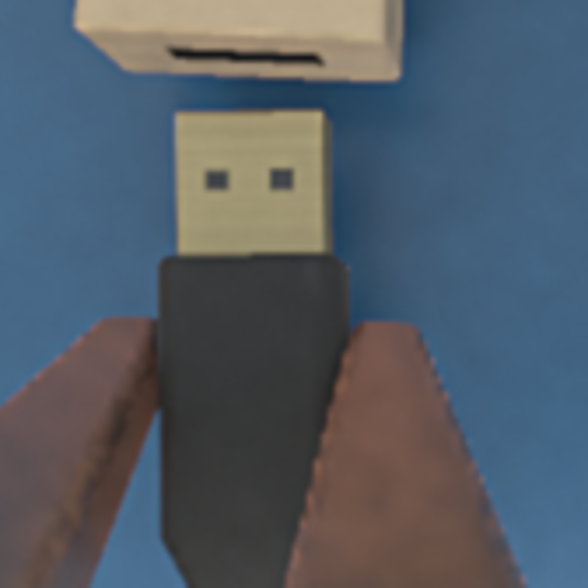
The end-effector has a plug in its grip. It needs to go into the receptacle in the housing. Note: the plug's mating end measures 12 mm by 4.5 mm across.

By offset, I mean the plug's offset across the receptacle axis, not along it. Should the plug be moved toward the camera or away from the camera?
toward the camera
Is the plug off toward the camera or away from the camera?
away from the camera
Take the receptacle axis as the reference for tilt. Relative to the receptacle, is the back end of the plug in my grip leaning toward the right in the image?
Yes
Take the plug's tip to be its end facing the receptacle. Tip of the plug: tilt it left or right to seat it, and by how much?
Right by 3°
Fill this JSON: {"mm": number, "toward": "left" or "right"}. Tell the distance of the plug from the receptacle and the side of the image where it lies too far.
{"mm": 0.8, "toward": "right"}
